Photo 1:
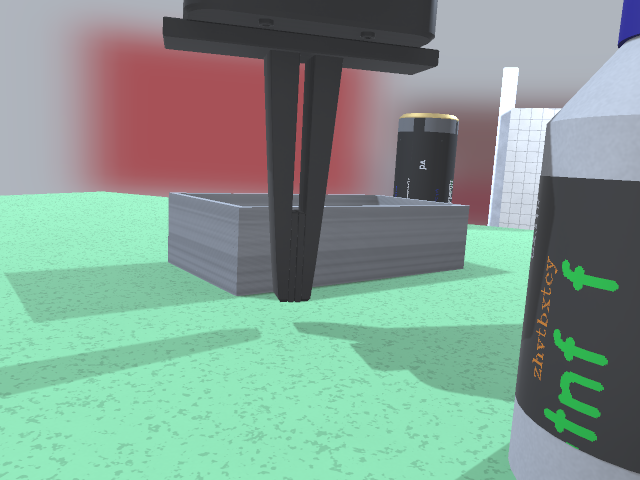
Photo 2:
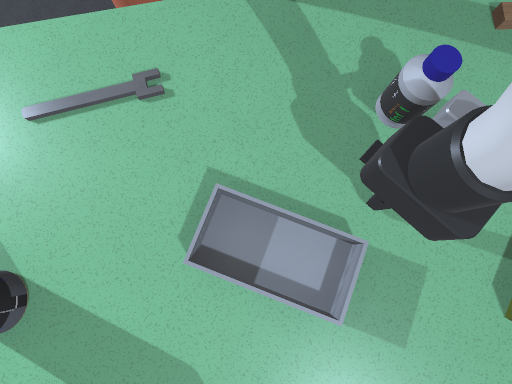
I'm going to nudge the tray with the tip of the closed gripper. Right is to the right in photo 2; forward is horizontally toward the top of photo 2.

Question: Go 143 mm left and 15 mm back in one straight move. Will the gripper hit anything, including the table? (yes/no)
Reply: yes
